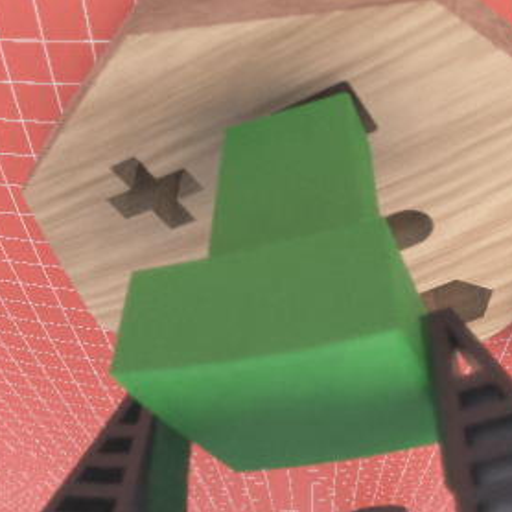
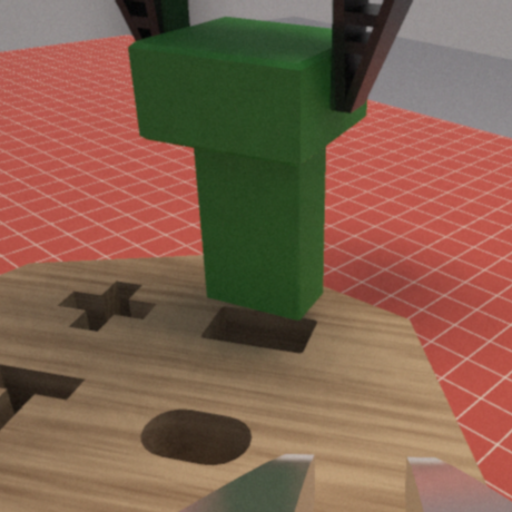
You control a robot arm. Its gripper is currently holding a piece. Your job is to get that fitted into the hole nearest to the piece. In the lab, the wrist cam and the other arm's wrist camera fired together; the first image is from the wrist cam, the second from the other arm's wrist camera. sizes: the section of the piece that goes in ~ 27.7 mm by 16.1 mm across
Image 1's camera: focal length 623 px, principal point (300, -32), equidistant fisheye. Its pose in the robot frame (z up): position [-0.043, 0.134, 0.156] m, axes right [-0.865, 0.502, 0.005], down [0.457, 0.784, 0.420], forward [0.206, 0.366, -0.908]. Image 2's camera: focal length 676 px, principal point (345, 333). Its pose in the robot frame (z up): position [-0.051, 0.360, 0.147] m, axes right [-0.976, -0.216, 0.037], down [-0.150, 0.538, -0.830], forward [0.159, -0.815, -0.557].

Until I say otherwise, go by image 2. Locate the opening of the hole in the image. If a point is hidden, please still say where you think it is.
(260, 328)
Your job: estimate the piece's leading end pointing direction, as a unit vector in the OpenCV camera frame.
[-0.04, 0.83, 0.56]
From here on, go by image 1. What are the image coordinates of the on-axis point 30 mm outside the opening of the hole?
(311, 228)
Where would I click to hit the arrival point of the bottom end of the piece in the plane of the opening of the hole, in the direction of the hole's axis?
(298, 115)
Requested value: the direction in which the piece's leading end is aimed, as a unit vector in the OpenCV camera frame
[-0.01, -0.42, 0.91]
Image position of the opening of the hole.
(308, 129)
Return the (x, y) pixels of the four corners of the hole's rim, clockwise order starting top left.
(236, 129), (346, 78), (379, 129), (274, 174)
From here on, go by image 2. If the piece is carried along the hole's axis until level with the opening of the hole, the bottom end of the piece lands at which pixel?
(266, 319)
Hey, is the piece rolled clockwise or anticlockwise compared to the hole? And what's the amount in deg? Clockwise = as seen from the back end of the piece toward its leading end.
9 degrees clockwise
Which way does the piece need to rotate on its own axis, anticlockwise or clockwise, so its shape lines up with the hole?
Anticlockwise
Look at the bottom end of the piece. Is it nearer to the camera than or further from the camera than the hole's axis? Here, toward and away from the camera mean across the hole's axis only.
Further
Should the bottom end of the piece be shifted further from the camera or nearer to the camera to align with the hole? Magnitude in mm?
5 mm nearer
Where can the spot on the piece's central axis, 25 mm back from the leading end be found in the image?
(262, 208)
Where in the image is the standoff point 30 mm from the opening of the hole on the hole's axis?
(256, 227)
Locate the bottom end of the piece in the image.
(265, 294)
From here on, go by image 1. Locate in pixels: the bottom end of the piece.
(298, 138)
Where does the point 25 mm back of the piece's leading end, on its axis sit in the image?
(298, 224)
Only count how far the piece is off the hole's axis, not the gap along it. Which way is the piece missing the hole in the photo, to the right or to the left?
It's missing it to the left.
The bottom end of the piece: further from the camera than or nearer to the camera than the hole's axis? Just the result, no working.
Nearer
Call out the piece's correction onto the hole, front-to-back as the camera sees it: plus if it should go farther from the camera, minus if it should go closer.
+4 mm
